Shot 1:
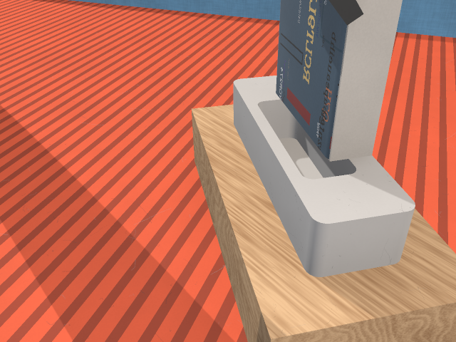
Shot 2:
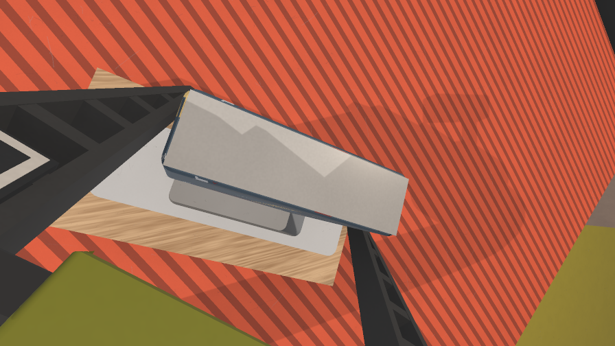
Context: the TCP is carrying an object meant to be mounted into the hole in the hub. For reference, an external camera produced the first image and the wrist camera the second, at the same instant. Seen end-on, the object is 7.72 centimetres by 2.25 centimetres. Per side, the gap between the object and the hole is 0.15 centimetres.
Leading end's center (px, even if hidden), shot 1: (317, 119)
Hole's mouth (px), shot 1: (301, 132)
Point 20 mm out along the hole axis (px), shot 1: (304, 96)
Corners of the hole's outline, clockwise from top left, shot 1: (255, 102), (298, 97), (360, 172), (305, 180)
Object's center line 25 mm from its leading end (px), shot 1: (323, 74)
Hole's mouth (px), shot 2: (245, 200)
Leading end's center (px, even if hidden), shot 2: (241, 178)
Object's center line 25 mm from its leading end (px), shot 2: (252, 177)
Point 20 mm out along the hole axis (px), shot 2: (253, 202)
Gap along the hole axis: 2.5 mm
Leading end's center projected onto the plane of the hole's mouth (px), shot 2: (240, 178)
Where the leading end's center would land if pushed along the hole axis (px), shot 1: (317, 124)

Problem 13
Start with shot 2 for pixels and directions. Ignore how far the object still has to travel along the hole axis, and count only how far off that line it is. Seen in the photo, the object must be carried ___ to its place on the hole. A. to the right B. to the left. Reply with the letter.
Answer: A

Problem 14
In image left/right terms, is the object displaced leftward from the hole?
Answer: Yes

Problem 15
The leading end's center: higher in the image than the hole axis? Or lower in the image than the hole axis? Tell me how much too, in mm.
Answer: 13.0 mm higher

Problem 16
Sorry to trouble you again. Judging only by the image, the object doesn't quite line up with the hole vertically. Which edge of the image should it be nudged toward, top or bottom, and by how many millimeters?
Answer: Bottom, 13.0 mm

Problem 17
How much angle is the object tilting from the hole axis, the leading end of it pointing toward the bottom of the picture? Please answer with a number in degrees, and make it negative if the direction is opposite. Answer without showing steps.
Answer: 0.0

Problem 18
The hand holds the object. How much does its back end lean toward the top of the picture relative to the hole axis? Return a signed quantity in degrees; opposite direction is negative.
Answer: 0.0

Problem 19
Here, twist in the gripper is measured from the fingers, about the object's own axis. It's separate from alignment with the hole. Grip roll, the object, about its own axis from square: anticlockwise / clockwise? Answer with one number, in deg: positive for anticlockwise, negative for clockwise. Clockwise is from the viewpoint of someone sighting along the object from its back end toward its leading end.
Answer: +17.9
